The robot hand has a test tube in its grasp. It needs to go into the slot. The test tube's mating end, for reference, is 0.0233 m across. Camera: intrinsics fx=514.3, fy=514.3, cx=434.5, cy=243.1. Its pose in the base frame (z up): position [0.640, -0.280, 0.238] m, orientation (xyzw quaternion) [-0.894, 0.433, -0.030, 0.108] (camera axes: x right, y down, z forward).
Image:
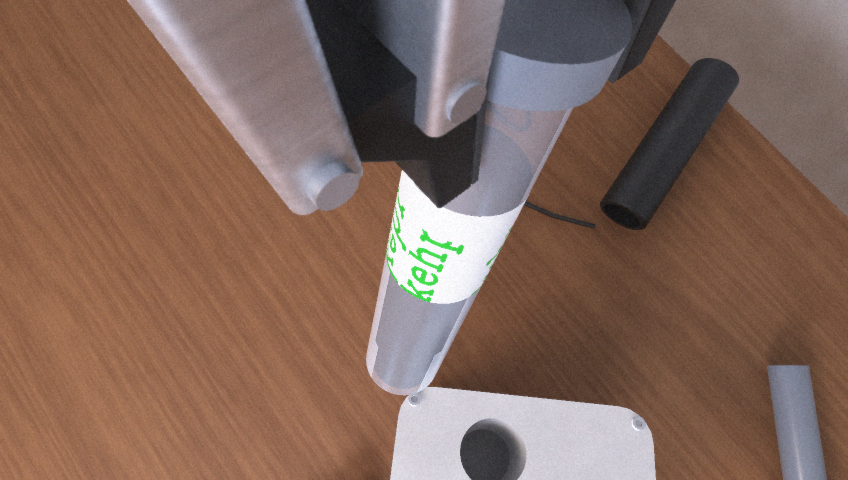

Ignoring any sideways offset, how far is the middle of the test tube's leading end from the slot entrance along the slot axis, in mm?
Can't tell exactly from nearly end-on: about 19 to 41 mm. A look from the side would settle it.
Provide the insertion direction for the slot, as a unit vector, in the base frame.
[-0.17, -0.11, -0.98]
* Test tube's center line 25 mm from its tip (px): (413, 327)
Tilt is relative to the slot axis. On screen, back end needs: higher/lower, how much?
Lower, 10.7°
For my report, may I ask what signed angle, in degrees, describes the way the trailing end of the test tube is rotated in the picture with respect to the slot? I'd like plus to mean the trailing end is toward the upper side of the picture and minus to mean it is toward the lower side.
+10.7°
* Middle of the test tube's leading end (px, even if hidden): (402, 360)
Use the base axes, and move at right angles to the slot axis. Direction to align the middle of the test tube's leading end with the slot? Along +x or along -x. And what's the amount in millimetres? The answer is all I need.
0.6 mm -x
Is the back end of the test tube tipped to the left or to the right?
right
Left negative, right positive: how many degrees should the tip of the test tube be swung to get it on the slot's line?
11.6°
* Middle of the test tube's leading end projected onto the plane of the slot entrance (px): (409, 379)
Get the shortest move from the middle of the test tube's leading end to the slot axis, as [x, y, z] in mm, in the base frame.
[-0.6, -40.6, 4.5]
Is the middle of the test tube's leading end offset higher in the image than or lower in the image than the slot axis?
Higher
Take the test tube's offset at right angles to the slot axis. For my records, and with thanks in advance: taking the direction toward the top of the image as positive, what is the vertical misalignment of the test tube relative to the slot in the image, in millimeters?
+26.4 mm
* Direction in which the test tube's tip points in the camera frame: [-0.18, 0.56, 0.81]
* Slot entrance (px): (493, 452)
